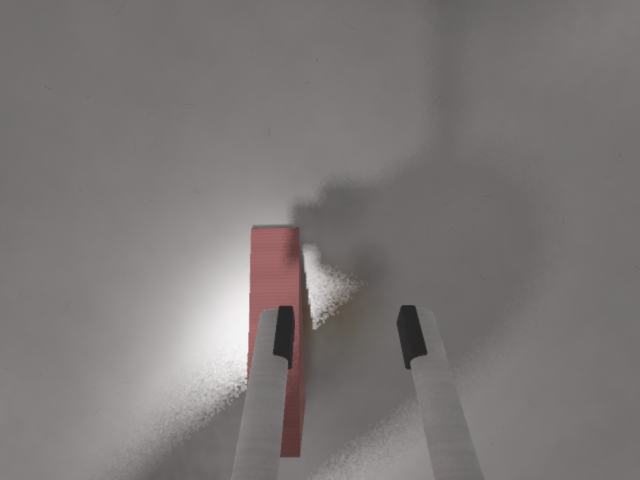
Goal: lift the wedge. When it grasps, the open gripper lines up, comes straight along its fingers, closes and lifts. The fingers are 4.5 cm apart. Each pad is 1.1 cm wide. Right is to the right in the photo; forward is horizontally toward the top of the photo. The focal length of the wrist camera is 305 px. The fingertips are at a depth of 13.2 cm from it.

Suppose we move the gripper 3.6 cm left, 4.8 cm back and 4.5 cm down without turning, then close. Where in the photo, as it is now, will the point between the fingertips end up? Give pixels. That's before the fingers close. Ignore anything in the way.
(281, 360)

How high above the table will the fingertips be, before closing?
1.1 cm

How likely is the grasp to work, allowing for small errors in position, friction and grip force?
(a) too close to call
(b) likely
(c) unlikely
b

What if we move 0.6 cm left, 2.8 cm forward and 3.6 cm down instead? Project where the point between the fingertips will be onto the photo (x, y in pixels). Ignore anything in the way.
(330, 239)

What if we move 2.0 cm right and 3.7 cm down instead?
(378, 288)
